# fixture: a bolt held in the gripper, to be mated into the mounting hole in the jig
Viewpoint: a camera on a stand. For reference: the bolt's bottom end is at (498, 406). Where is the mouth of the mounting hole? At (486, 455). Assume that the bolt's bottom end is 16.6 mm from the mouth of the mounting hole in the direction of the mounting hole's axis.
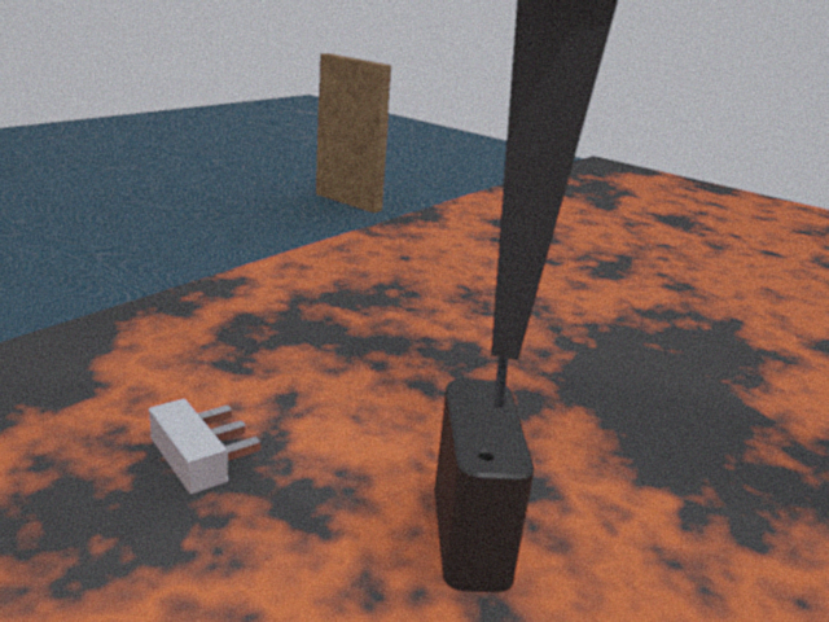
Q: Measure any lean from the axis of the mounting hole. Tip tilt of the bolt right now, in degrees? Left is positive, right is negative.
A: -3°
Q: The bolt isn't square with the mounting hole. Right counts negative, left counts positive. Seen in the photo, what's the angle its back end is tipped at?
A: 3°
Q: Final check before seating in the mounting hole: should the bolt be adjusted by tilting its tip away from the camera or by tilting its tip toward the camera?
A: It should be adjusted by tilting its tip 5° toward the camera.
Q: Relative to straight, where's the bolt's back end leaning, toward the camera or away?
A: It's leaning toward the camera.
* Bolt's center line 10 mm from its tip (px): (501, 375)
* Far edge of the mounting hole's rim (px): (487, 451)
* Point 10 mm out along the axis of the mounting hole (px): (490, 425)
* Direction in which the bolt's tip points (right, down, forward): [-0.02, 0.87, 0.49]
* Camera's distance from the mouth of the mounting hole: 21.9 cm
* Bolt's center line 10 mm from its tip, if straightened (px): (503, 374)
